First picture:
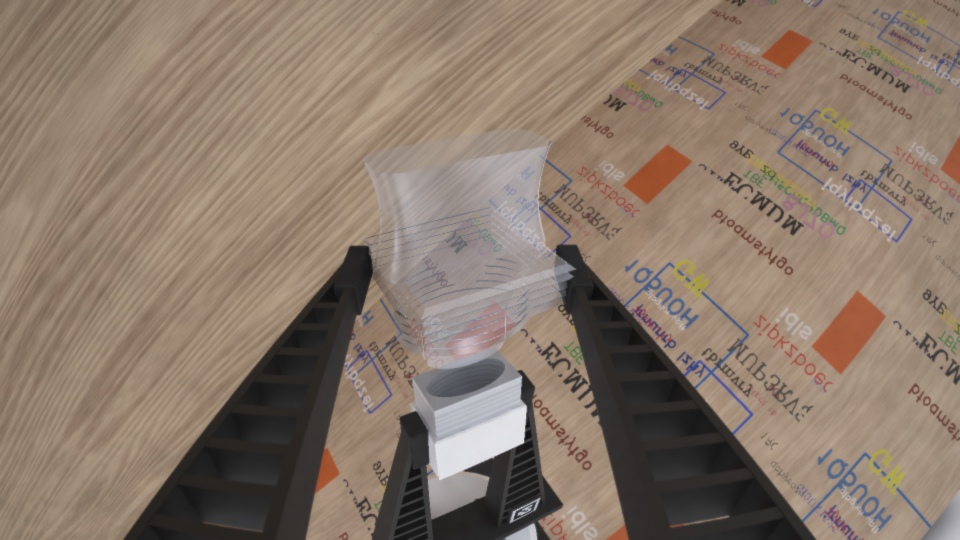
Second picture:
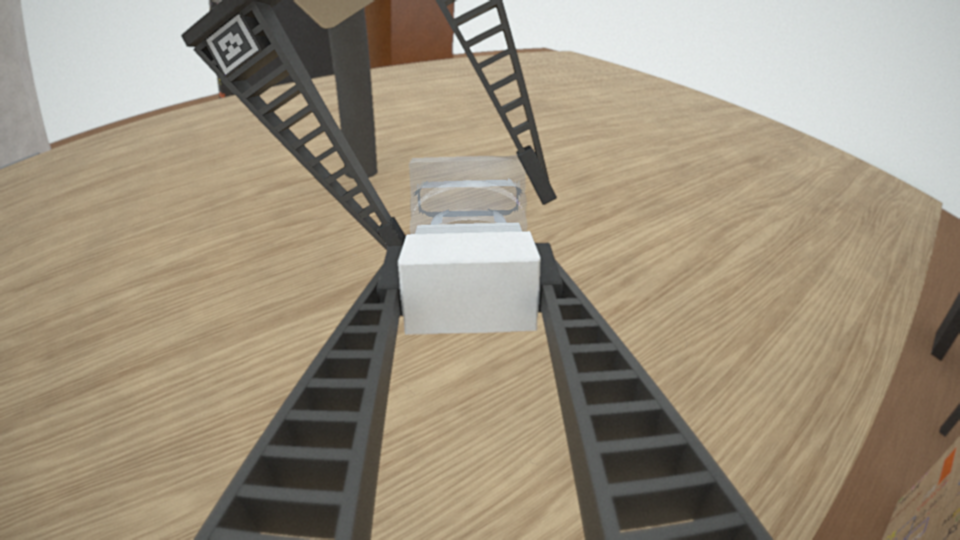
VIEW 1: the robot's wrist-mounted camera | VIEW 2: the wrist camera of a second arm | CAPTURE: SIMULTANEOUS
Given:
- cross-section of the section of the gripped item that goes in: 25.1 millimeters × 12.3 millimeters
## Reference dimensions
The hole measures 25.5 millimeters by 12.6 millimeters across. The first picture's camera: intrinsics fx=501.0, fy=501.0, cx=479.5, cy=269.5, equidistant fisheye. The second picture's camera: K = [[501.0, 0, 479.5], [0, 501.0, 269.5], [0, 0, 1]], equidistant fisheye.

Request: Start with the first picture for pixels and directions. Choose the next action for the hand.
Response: It's lined up and straight, so slide it straight in.

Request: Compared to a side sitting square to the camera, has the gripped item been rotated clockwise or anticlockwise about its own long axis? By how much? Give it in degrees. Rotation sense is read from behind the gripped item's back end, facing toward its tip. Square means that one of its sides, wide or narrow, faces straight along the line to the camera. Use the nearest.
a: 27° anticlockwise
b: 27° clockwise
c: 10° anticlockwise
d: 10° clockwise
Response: a

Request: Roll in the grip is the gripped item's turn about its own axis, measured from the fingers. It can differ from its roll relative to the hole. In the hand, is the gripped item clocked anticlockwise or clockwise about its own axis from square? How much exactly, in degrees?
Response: Anticlockwise, 27°

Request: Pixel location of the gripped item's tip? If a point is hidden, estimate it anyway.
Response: x=465, y=350

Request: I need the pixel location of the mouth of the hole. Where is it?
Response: x=466, y=377

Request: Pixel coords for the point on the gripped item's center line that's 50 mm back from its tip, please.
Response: x=461, y=184

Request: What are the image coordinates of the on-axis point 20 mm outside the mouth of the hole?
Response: x=464, y=324

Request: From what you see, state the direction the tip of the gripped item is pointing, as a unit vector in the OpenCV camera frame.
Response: [0.01, 0.85, 0.53]

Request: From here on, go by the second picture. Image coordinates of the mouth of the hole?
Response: x=468, y=250

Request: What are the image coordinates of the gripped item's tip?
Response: x=468, y=237

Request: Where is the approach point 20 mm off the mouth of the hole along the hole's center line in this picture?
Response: x=468, y=228

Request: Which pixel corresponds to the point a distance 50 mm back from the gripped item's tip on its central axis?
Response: x=468, y=196

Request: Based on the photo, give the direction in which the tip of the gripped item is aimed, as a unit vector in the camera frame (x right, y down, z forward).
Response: [0.02, 0.39, -0.92]

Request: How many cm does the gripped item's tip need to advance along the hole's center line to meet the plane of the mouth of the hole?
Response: 1.05 cm

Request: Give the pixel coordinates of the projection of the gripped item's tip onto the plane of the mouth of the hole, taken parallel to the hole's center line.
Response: x=468, y=249

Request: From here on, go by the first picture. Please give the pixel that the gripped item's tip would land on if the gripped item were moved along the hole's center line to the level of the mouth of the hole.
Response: x=466, y=377
